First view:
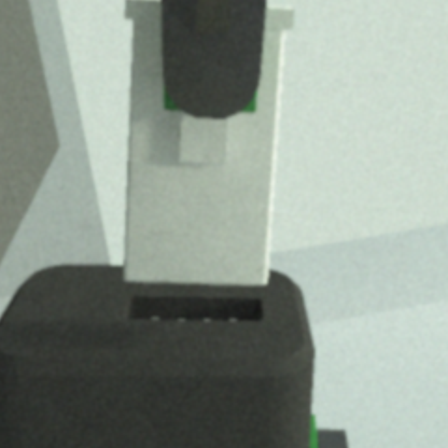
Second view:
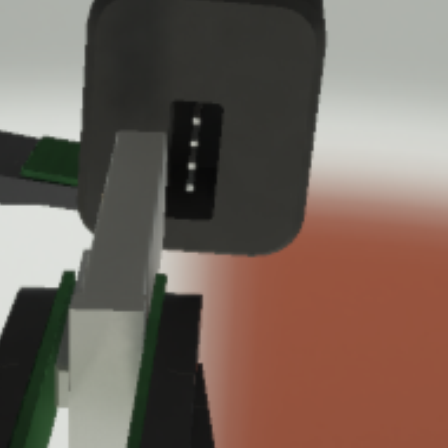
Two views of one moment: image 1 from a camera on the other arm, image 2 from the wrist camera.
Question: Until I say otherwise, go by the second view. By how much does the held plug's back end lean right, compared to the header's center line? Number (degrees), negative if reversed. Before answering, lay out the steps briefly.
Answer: Tip at [140, 189]
20 mm back along its center line: [118, 315]
If it were straight, that would be at [114, 311]
The difference has a component of 4.9 px right
At about 10.87 px/mm, that's 4.9 / 10.87 = 0.5 mm
Its back end leans asin(0.5 / 20) = 1° that way, so its tip points left
Answer: 1

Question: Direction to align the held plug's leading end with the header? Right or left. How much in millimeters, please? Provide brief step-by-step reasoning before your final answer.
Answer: Tip at [140, 189], header at [191, 161]
Gap along the axis ≈ 6.2 mm
Pushed straight in, it lands at [147, 159]
Its miss has a component of 44.5 px left
Scale that way ≈ 8.6 px/mm
Offset = 44.5 / 8.6 = 5.2 mm
Answer: Right, 5.2 mm

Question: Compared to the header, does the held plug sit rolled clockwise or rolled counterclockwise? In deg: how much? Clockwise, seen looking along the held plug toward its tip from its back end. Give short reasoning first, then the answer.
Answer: Across its tip, its midline runs from [115, 188] to [165, 190]
Matched to the header, that would run from [115, 187] to [165, 190]
So it's rolled about 2° counterclockwise
Answer: Counterclockwise, 2 degrees

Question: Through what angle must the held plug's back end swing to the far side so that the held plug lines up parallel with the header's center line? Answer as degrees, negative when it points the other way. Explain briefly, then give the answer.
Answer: Tip at [140, 189]
20 mm back along its center line: [118, 315]
If it were straight, that would be at [114, 311]
The difference has a component of 3.7 px to the far side
At about 9.05 px/mm, that's 3.7 / 9.05 = 0.4 mm
Its back end leans asin(0.4 / 20) = 1° that way, so its tip points to the near side
Answer: -1
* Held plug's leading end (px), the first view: [195, 275]
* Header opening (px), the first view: [194, 308]
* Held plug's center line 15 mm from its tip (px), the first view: [203, 138]
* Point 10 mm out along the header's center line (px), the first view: [197, 225]
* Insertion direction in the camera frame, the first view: [-0.05, 0.98, 0.20]
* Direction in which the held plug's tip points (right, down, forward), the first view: [-0.07, 0.98, 0.18]
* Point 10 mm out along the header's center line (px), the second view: [184, 211]
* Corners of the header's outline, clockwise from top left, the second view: [170, 99], [224, 104], [212, 221], [160, 217]
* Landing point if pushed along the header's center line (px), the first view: [194, 328]

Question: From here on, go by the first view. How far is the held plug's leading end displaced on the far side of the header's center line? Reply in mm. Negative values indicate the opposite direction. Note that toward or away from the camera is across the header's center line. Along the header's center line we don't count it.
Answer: -5.2
